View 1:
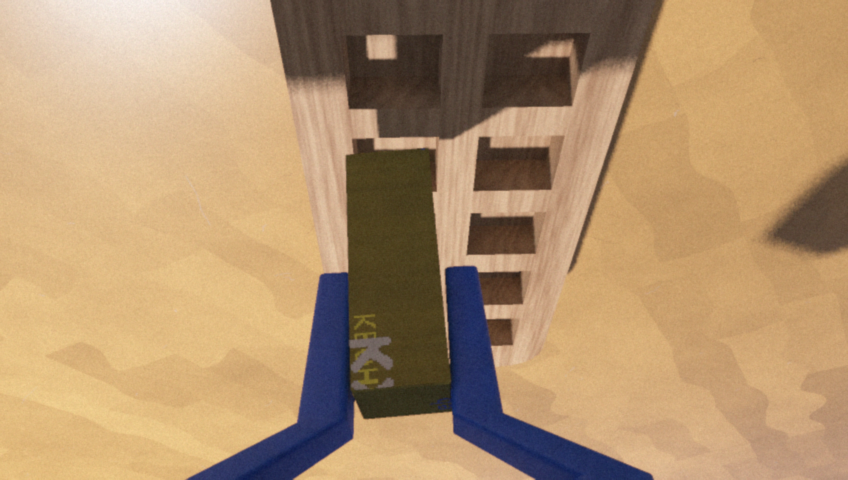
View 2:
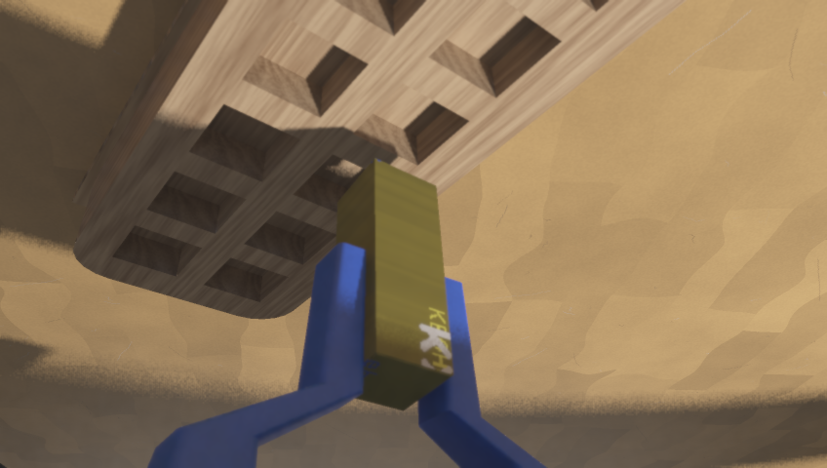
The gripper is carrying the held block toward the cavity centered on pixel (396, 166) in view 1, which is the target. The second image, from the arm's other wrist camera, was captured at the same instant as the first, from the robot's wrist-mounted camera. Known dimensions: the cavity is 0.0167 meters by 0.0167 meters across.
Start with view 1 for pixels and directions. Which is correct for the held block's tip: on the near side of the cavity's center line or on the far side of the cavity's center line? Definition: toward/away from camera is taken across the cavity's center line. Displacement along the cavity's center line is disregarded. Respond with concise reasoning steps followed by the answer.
View 1: tip at (390, 174), cavity at (396, 166)
View 2: tip at (386, 193), cavity at (410, 127)
Let g be the gap along the axis, d the offset away from view 1's camera, and s the offset to the right in view 1
s ≈ -1.1 mm
In view 1 it looks 1.4 mm out along the axis: 0.76 g + 0.65 d = 1.4
In view 2 it looks 12.9 mm out along the axis: 0.72 g - 0.53 d - 0.45 s = 12.9
Solving: g = 10.1 mm, d = -9.7 mm
Final answer: near side

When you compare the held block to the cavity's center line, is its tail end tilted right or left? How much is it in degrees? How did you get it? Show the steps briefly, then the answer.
Tip at (390, 174)
30 mm back along its center line: (399, 326)
If it were straight, that would be at (390, 320)
The difference has a component of 9.0 px right
At about 6.29 px/mm, that's 9.0 / 6.29 = 1.4 mm
Its tail end leans asin(1.4 / 30) = 3° that way, so its tip points left
Final answer: right, 3°

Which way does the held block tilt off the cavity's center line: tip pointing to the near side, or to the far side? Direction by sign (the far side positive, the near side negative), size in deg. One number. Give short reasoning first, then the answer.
If it were straight, the held block would be seen about 50° from end-on
It's seen about 54° from end-on
Its tail end leans 54 - 50 = 4° to the far side, so its tip points to the near side
Final answer: -4

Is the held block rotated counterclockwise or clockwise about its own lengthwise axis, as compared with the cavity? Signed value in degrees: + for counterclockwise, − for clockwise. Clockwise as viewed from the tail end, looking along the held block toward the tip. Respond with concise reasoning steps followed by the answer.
Across its tip, its midline runs from (351, 177) to (430, 170)
Matched to the cavity, that would run from (350, 176) to (430, 172)
So it's rolled about 4° counterclockwise
Final answer: 4

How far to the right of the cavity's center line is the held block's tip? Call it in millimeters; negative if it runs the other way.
-1.1

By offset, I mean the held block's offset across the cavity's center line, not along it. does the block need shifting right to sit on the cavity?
yes
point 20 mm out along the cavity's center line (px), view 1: (397, 248)
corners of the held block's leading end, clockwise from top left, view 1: (345, 153), (428, 146), (431, 192), (356, 199)
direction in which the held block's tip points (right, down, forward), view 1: [-0.07, -0.86, 0.50]
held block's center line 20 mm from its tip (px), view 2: (388, 272)
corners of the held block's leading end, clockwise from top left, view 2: (374, 156), (436, 184), (397, 225), (337, 201)
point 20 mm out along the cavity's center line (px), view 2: (413, 206)
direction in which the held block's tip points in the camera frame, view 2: [-0.04, -0.76, 0.65]
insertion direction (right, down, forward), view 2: [-0.03, -0.82, 0.57]
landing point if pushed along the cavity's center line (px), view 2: (386, 155)
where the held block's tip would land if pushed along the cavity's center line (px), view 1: (390, 133)
